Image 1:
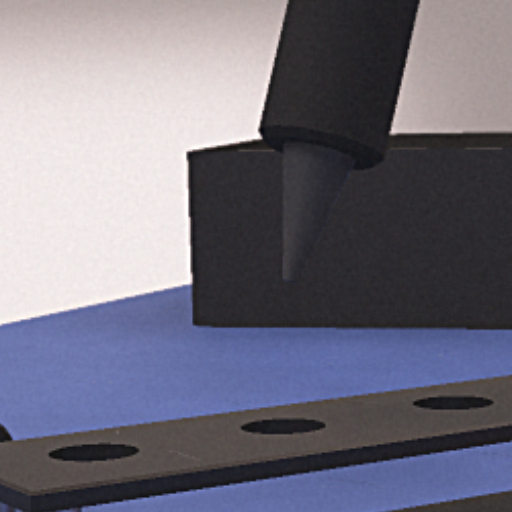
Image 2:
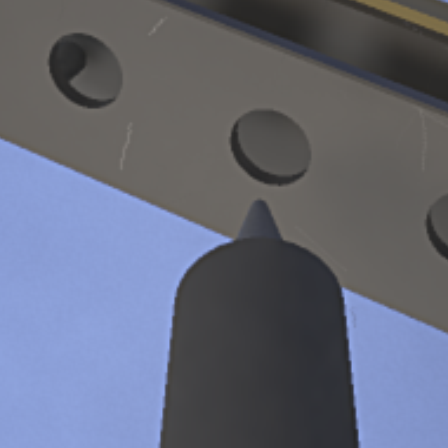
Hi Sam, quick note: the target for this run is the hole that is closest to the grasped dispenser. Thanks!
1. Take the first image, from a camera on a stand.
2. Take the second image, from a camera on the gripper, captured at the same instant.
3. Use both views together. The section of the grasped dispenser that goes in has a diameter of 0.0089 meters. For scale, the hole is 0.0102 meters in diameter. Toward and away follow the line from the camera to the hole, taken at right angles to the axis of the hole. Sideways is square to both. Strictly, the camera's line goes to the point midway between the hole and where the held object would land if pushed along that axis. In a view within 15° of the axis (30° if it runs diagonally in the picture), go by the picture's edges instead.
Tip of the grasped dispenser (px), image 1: (290, 281)
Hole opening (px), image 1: (283, 426)
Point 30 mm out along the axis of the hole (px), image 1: (275, 173)
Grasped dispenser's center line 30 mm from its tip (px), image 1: (344, 43)
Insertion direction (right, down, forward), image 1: [0.02, 0.99, 0.16]
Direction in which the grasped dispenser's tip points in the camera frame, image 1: [-0.22, 0.97, -0.09]
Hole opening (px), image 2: (270, 147)
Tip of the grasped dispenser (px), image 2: (259, 206)
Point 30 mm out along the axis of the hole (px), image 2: (166, 293)
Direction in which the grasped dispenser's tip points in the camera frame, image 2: [0.00, -0.38, 0.93]
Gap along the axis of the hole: 16.7 mm
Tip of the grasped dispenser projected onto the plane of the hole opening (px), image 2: (308, 133)
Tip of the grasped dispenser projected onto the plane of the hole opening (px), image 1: (294, 417)

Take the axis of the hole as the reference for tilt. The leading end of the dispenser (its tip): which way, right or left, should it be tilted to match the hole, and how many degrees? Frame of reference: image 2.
Right, 17.7°

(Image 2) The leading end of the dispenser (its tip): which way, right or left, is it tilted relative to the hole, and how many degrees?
Left, 17.7°

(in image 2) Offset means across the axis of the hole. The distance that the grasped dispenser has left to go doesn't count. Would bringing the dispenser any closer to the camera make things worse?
Yes

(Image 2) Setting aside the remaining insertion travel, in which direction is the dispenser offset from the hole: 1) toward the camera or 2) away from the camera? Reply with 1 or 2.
1
